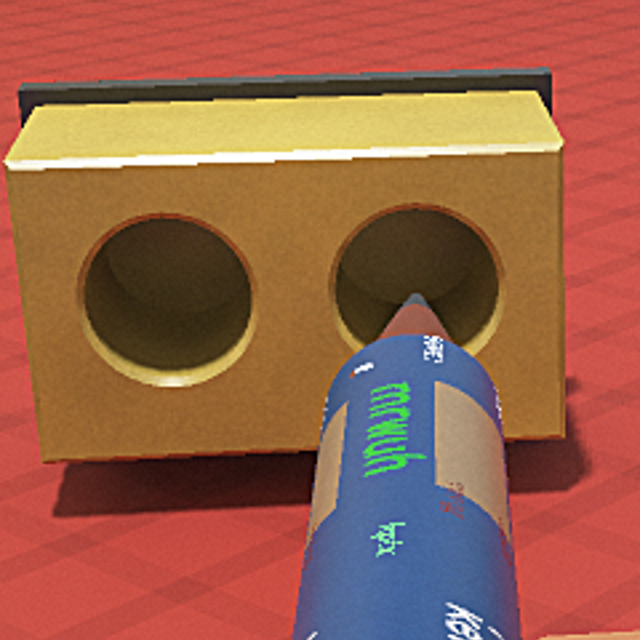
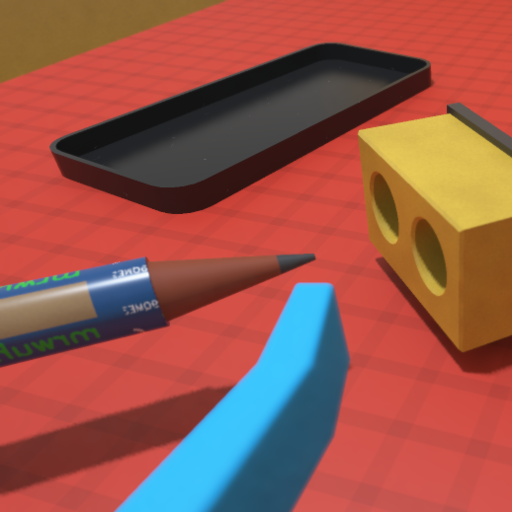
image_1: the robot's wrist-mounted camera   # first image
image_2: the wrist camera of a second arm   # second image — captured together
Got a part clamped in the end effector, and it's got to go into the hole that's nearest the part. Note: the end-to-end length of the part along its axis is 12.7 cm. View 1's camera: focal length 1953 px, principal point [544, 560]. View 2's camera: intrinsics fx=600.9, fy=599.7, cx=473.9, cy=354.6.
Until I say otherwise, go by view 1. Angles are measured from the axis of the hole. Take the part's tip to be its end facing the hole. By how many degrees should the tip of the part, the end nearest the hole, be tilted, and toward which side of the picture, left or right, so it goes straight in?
3° to the left
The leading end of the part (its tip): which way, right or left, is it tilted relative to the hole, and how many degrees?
Right, 3°
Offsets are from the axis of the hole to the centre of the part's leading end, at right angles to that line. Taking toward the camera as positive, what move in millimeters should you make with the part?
-9.0 mm
